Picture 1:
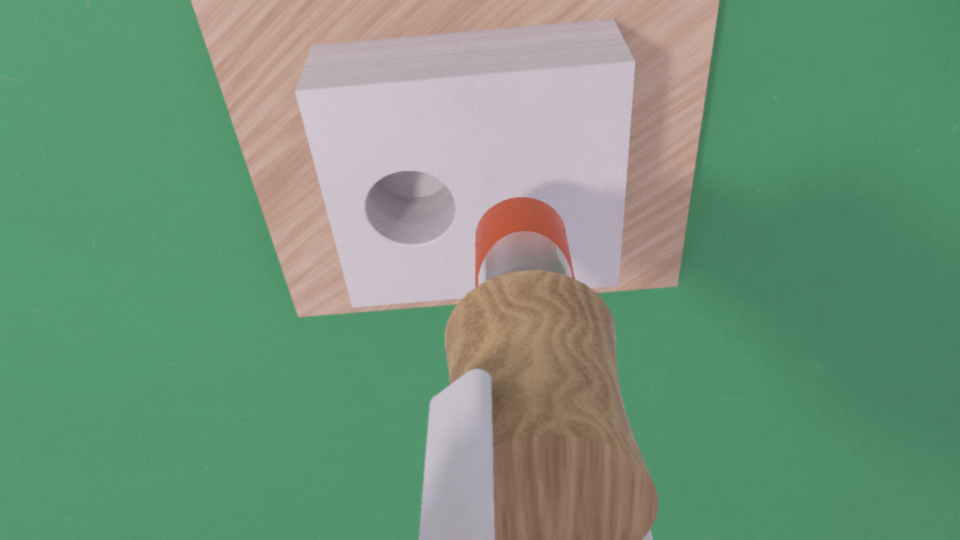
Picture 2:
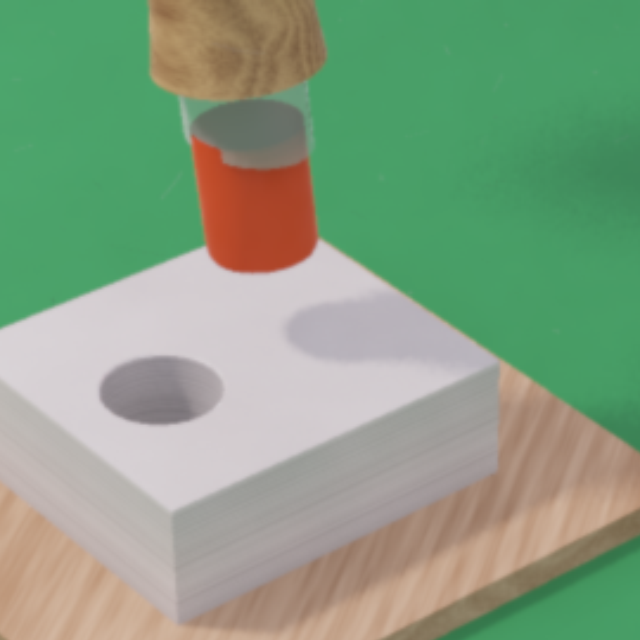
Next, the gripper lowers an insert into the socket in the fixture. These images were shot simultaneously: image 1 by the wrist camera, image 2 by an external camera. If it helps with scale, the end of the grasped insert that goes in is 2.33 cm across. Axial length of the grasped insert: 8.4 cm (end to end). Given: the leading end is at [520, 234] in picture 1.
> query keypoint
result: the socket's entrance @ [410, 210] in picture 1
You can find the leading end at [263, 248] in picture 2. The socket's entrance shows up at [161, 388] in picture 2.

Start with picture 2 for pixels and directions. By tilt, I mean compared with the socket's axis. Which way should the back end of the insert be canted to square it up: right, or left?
It should be canted right.
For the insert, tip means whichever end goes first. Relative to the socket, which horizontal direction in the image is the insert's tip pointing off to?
Right
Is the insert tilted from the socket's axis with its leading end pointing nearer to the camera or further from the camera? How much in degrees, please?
nearer, 4°
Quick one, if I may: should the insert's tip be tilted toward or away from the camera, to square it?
Away
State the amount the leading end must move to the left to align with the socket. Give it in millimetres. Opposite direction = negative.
22.1
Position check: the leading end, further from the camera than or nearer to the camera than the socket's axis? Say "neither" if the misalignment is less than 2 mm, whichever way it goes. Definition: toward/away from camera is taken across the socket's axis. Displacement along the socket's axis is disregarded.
further
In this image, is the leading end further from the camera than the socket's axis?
yes
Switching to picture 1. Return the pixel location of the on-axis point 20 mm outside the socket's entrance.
[407, 254]
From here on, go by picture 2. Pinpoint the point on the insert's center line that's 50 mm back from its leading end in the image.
[233, 24]
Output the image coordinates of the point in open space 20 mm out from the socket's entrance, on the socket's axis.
[157, 306]
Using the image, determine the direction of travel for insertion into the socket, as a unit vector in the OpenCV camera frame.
[-0.04, 0.76, 0.64]
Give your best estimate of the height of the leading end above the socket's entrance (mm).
20.5 mm
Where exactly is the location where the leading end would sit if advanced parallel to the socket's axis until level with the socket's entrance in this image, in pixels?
[266, 331]
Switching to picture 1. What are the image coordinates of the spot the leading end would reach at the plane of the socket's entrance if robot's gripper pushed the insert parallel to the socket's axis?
[514, 190]
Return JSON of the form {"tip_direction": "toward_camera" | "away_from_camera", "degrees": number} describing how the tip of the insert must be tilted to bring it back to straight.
{"tip_direction": "toward_camera", "degrees": 6}
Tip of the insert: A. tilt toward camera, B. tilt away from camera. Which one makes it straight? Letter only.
A
